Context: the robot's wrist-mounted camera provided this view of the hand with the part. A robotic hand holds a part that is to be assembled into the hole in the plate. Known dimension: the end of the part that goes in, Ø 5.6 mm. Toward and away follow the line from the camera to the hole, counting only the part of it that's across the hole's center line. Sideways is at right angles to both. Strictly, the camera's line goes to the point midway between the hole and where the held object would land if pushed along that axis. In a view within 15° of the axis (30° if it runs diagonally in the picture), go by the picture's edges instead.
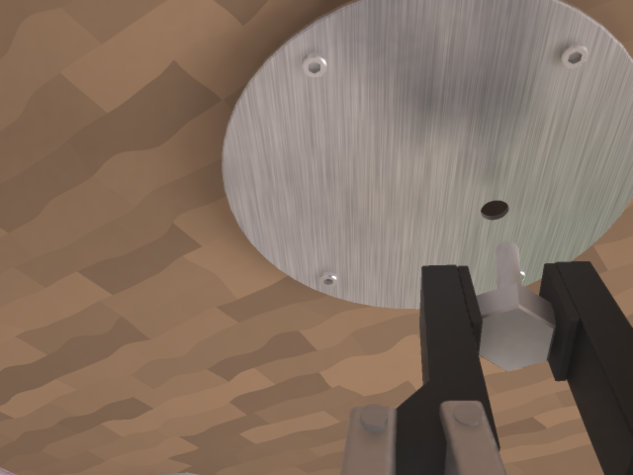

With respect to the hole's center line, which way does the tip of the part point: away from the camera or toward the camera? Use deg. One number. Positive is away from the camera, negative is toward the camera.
18
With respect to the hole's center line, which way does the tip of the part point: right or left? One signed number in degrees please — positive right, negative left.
5
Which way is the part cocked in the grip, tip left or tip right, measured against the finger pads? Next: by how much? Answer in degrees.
Right, 10 deg
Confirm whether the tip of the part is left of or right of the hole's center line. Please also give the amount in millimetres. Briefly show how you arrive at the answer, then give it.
Tip at [507, 249], hole at [494, 210]
Gap along the axis ≈ 14.9 mm
Pushed straight in, it lands at [497, 208]
Its miss has a component of 2.7 px right
Scale that way ≈ 3.85 px/mm
Offset = 2.7 / 3.85 = 0.7 mm
=> Right, 0.7 mm
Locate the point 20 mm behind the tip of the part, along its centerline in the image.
[509, 296]
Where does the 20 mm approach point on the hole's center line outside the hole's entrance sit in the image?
[508, 266]
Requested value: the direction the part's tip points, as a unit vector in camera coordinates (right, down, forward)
[0.21, -0.51, 0.83]
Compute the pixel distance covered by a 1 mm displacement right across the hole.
3.8
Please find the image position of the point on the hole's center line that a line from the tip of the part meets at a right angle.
[504, 251]
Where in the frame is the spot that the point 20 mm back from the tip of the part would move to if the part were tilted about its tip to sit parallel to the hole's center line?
[522, 313]
